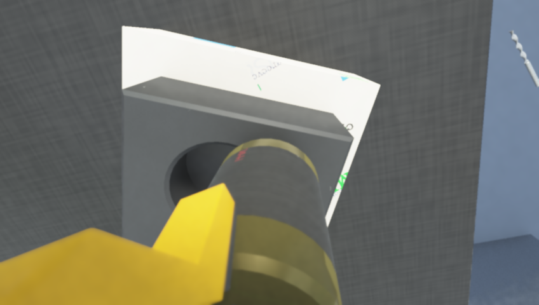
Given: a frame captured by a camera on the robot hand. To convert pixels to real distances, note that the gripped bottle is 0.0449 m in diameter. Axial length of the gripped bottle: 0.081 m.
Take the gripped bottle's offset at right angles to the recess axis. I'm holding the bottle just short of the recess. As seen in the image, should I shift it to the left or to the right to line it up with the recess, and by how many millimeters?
To the left, 22 mm

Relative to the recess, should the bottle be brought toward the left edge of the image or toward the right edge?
It should be brought toward the left edge.

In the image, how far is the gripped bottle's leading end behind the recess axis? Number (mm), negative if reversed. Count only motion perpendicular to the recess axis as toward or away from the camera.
-18

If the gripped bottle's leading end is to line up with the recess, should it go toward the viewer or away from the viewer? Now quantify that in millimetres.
Away, 18 mm

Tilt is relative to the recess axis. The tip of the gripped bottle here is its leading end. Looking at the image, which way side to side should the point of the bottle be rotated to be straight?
Left

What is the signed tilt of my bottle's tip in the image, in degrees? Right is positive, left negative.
4.6°

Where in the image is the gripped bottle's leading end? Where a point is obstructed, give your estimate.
(268, 183)

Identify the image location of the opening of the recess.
(219, 193)

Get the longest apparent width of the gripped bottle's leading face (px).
90 px

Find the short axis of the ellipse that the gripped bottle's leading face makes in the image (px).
79 px

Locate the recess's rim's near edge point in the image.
(226, 146)

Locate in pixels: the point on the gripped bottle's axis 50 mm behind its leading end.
(253, 270)

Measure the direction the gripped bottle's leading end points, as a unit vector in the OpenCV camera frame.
[0.08, -0.38, 0.92]

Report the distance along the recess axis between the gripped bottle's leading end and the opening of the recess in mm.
13 mm

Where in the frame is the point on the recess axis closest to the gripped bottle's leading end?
(214, 208)

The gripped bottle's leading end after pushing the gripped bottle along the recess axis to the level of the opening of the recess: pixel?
(268, 170)

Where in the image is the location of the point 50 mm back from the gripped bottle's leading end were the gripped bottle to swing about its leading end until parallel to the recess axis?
(267, 273)
